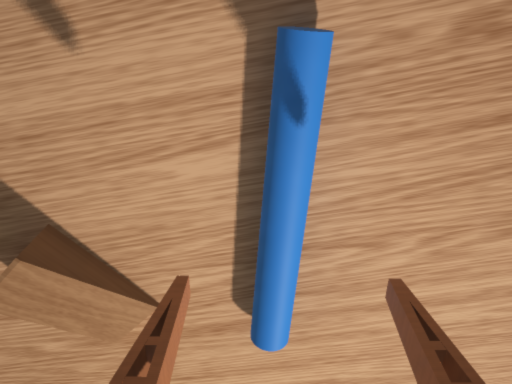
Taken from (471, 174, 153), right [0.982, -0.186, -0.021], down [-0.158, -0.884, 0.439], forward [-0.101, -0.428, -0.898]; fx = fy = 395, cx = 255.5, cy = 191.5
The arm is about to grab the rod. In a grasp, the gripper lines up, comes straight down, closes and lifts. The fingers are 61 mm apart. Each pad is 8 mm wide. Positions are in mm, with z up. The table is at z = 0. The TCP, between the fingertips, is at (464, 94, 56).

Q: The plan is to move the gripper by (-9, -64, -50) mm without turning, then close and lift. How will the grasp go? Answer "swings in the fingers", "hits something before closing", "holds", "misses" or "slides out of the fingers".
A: holds
